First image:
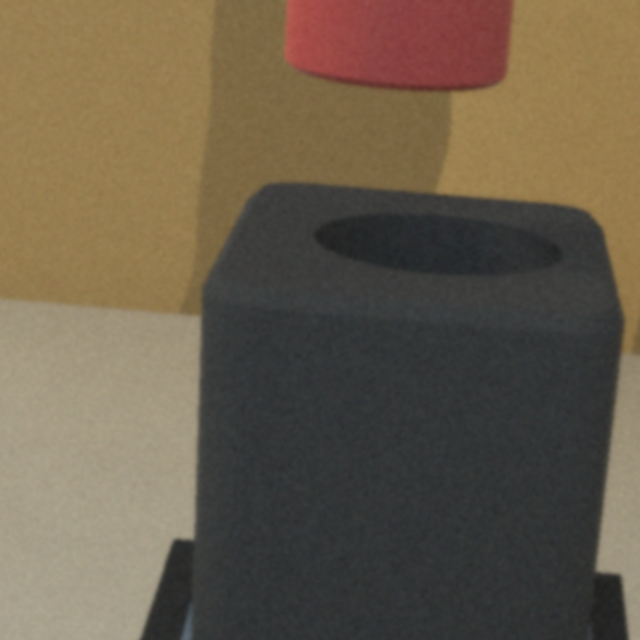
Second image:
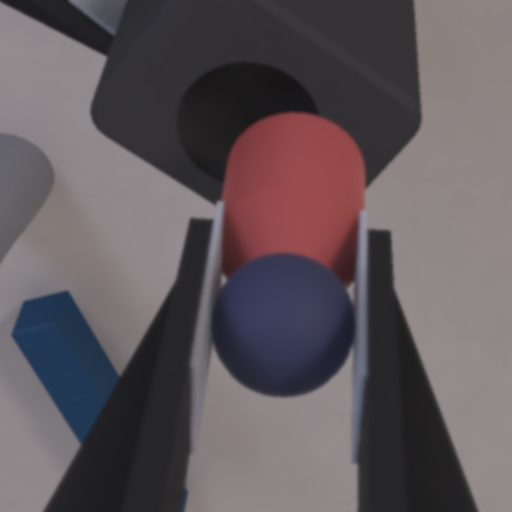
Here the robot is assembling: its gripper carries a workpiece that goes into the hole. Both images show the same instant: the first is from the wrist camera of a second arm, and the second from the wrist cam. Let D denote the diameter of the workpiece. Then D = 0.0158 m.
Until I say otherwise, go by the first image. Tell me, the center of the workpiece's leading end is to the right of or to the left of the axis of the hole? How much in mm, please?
left, 4 mm

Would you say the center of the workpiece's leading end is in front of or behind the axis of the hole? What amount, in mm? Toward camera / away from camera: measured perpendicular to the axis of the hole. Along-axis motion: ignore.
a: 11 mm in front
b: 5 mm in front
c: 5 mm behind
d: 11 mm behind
c

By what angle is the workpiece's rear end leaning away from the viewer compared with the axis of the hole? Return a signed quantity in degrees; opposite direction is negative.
0.0

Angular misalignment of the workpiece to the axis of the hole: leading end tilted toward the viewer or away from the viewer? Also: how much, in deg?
0.0°

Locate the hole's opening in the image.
(439, 243)

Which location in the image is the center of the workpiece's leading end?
(395, 72)

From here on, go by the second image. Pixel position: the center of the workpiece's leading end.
(296, 170)

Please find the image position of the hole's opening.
(248, 126)

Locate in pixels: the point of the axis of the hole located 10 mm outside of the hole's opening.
(242, 168)

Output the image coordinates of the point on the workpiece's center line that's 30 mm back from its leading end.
(283, 329)

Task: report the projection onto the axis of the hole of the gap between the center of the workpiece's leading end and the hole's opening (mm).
11 mm

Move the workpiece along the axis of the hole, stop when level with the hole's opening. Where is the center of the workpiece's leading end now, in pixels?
(299, 125)

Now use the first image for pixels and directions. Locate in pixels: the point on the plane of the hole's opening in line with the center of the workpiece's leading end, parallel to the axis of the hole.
(385, 222)

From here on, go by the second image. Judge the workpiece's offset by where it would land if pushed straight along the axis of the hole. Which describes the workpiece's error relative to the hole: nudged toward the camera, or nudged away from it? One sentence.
It's nudged toward the camera.

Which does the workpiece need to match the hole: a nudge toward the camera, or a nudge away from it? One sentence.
It needs a nudge away from the camera.
